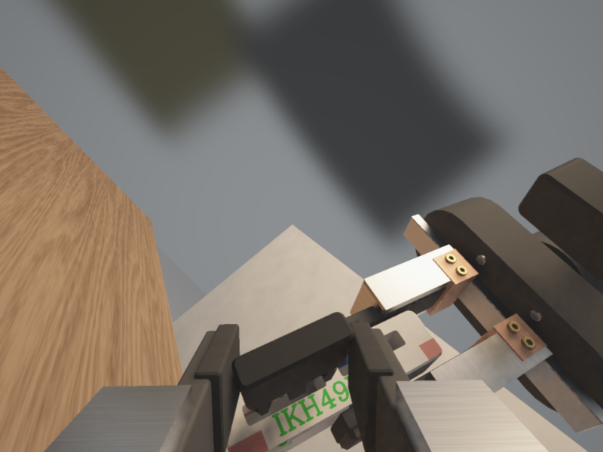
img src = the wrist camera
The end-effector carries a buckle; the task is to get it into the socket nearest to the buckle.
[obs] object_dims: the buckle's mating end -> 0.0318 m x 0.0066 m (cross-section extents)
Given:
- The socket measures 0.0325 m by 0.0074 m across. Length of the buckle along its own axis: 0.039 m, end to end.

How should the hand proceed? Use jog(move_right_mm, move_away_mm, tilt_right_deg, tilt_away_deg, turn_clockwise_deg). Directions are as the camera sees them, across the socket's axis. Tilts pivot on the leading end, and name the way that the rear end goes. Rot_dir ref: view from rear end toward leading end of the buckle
jog(-2.3, -1.7, 4, 2, -1)
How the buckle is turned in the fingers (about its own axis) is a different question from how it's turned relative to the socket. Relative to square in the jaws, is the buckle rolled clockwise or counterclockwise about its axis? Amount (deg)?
counterclockwise, 25°
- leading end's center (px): (293,388)
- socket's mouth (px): (285,395)
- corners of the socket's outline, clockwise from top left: (240,406), (318,367), (327,385), (248,427)
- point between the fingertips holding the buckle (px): (294,356)
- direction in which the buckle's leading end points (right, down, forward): [-0.02, 0.65, 0.76]
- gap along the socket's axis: 0.0053 m
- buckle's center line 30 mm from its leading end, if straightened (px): (302,356)
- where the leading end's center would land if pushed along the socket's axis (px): (292,392)
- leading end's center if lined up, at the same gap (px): (286,391)
